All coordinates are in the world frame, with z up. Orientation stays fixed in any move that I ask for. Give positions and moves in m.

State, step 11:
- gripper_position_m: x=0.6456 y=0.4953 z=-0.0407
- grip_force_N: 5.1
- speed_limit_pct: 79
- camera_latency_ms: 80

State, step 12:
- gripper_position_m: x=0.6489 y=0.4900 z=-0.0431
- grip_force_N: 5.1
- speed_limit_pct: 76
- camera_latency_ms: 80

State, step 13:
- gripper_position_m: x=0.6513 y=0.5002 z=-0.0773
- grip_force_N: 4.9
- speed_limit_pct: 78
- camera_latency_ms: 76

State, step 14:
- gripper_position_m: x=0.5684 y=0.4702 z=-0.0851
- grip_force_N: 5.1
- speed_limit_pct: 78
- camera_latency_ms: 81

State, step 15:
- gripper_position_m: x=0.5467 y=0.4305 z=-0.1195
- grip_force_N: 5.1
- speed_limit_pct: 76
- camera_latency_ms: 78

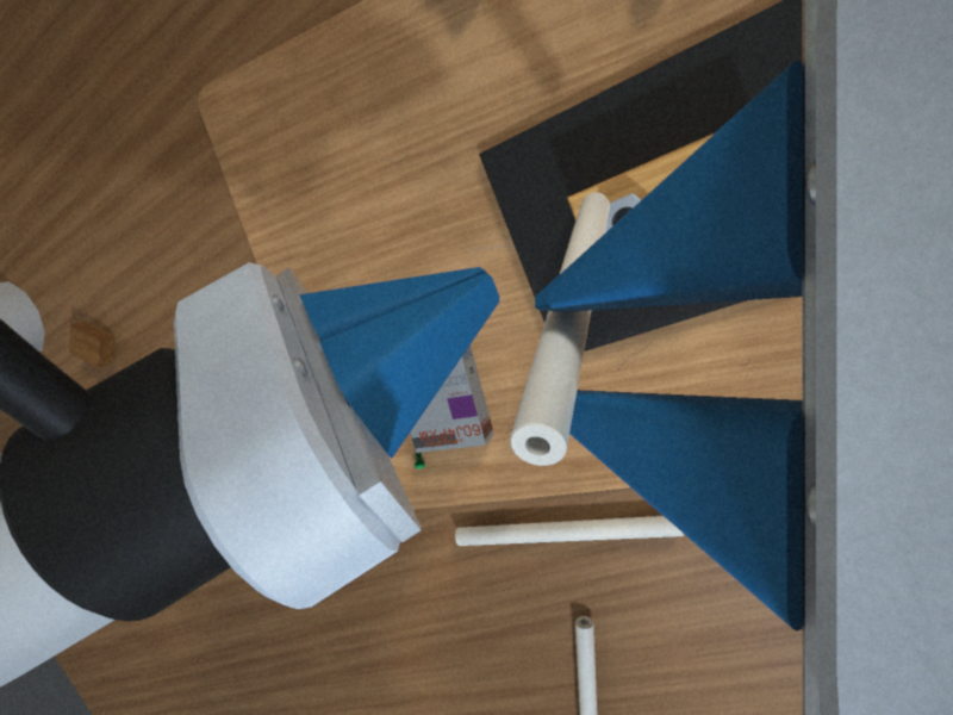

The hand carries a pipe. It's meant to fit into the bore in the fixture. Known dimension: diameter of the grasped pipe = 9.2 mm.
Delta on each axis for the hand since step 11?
x=-0.0989 y=-0.0648 z=-0.0788
